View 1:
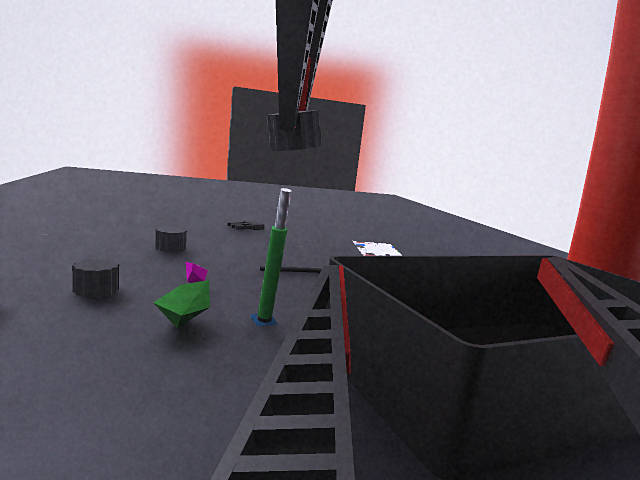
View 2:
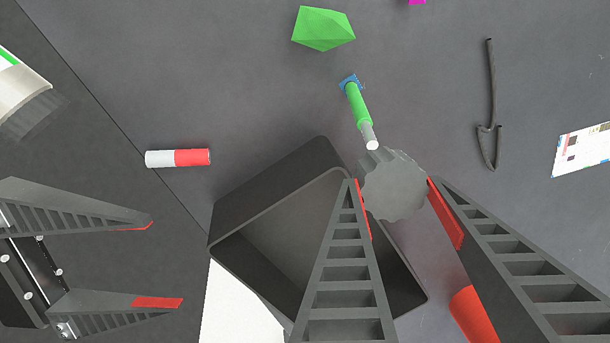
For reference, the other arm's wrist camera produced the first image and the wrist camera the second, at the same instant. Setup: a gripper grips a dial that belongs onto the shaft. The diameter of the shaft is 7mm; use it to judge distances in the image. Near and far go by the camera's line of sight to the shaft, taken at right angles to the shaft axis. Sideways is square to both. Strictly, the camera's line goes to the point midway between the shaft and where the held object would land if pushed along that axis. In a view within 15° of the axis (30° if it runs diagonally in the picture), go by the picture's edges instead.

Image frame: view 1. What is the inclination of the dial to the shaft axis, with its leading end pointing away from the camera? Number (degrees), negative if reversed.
-4.7

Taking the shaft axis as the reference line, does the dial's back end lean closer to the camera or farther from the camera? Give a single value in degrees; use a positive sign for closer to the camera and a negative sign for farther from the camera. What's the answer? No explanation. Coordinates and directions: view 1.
-4.7

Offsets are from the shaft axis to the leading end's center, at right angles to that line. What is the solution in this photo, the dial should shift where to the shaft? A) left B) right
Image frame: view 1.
A

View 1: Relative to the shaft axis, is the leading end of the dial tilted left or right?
right
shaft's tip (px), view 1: [286, 190]
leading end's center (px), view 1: [296, 147]
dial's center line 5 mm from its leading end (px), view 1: [295, 138]
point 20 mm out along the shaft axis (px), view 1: [291, 159]
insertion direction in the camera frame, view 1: [-0.19, 0.91, 0.38]
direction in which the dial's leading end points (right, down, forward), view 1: [0.09, 0.94, 0.31]
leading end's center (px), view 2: [382, 175]
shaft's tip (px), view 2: [372, 145]
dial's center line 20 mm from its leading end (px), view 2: [394, 190]
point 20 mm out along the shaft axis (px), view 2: [379, 164]
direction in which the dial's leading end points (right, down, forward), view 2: [-0.04, -0.31, 0.95]
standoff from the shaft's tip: 27.7 mm
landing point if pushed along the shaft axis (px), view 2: [372, 147]
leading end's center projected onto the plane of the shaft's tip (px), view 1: [288, 190]

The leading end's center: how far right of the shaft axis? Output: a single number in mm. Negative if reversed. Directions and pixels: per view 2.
-0.7
